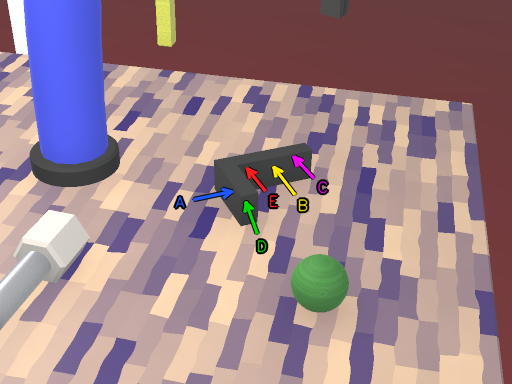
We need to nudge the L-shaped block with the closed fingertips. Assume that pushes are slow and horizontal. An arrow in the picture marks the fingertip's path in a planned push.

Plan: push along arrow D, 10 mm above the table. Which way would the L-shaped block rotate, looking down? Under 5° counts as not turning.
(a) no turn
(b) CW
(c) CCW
b
